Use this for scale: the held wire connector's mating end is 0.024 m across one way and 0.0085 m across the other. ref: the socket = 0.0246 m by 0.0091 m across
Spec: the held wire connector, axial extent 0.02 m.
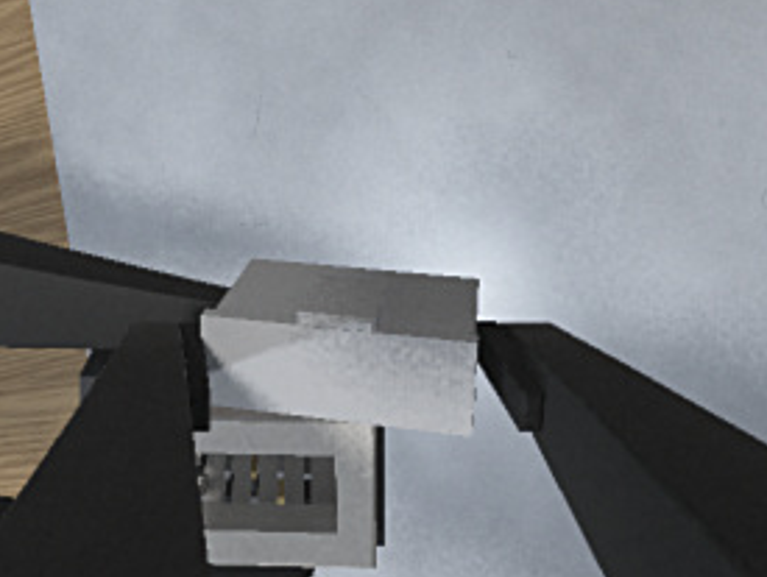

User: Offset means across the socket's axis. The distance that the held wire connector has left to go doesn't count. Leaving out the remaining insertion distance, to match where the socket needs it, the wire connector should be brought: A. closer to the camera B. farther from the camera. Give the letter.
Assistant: B
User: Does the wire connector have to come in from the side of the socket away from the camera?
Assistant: No
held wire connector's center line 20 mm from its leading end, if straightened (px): (371, 363)
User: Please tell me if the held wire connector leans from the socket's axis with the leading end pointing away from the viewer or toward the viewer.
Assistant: toward
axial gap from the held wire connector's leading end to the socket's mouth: 2.3 mm
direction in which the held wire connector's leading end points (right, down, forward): [0.30, -0.19, 0.93]
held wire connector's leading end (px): (362, 305)
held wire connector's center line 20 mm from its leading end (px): (334, 372)
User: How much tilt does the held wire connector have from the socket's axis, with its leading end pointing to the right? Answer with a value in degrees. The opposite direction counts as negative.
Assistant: 10
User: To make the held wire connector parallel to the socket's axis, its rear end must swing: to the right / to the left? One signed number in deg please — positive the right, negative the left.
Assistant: 10
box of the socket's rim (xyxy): [117, 451, 338, 533]
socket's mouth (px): (226, 492)
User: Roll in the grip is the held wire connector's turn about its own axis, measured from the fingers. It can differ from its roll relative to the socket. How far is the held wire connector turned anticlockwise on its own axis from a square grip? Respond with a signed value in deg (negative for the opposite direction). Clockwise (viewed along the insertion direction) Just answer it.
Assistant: 0
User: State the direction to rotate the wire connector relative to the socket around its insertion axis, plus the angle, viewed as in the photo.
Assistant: counterclockwise, 3°
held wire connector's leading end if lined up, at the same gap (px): (225, 500)
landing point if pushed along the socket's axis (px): (361, 299)
